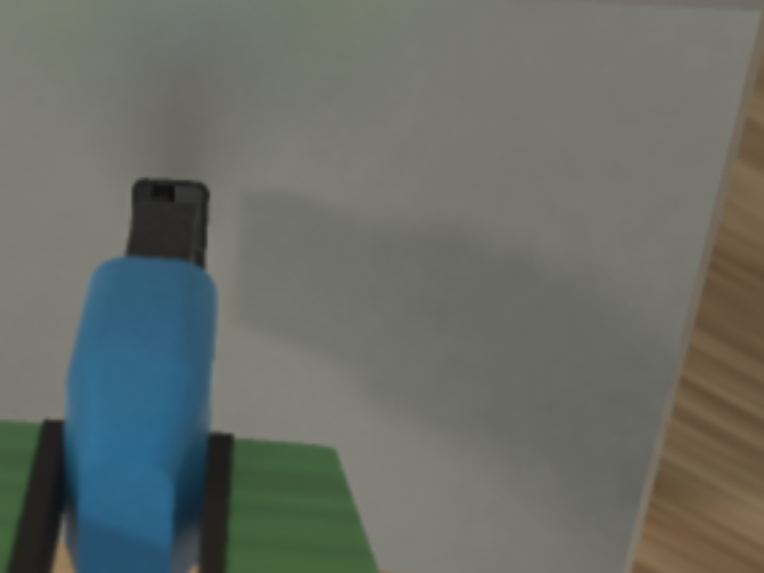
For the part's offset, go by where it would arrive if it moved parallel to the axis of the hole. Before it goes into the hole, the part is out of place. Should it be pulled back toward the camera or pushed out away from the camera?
Pushed out

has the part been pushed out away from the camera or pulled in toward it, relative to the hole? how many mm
pulled in toward the camera, 3.2 mm
